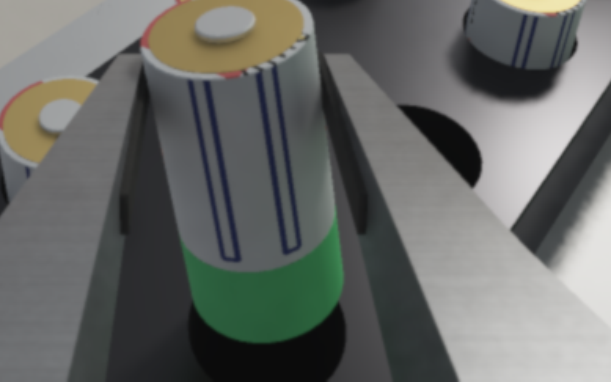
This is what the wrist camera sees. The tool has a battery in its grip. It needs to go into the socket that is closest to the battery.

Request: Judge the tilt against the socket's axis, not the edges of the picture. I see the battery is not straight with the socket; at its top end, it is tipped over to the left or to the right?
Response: It is tipped to the left.
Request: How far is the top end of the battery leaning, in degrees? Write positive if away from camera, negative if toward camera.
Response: +9°
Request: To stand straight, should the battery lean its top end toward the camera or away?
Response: toward
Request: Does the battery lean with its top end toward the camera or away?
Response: away
